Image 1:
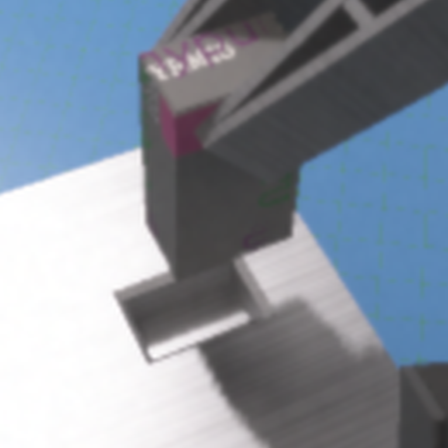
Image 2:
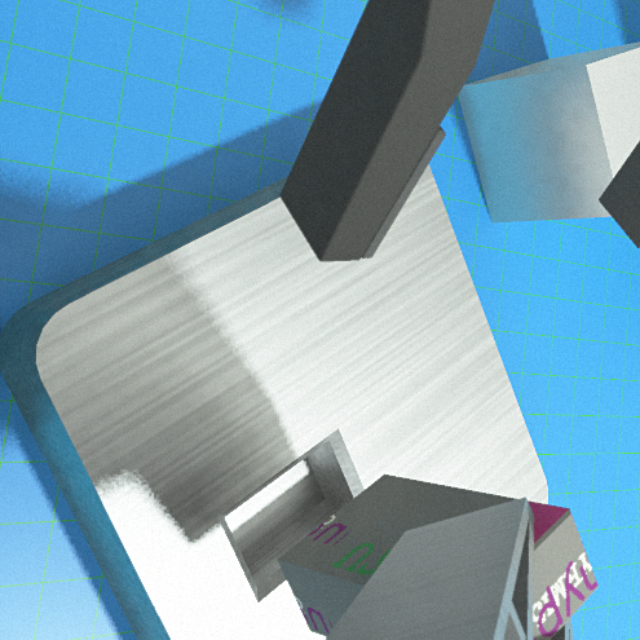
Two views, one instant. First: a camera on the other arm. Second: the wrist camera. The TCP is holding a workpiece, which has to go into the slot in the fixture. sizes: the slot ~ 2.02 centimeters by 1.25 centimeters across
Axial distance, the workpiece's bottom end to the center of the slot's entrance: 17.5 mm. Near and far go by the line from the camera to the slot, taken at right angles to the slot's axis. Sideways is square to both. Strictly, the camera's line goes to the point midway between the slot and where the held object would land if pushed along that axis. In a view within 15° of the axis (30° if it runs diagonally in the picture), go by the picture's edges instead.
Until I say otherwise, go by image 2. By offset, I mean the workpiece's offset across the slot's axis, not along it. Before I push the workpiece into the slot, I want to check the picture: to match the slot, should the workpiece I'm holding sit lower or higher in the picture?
higher
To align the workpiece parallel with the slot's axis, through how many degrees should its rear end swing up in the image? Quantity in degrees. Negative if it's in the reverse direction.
0
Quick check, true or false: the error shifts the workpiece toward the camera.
True
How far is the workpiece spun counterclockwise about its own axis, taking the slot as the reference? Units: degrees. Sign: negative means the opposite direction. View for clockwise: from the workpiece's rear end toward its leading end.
0
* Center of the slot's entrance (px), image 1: (193, 303)
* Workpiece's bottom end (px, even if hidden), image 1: (218, 232)
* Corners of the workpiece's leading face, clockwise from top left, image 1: (148, 226), (256, 187), (288, 238), (177, 280)
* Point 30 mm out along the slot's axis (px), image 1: (192, 194)
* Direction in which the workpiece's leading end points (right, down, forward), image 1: [-0.03, 0.71, 0.70]
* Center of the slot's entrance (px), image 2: (299, 512)
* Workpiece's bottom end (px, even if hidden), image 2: (346, 549)
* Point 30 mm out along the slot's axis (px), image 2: (424, 541)
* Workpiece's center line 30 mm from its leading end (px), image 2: (489, 587)
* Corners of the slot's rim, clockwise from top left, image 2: (230, 519), (334, 441), (362, 506), (262, 588)
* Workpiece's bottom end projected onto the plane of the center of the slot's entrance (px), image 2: (277, 531)
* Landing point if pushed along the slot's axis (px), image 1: (216, 292)
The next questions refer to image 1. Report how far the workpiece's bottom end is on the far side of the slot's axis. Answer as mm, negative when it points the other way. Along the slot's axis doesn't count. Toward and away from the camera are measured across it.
2.1
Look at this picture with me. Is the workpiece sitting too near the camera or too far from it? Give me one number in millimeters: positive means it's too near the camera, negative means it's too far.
-2.1 mm
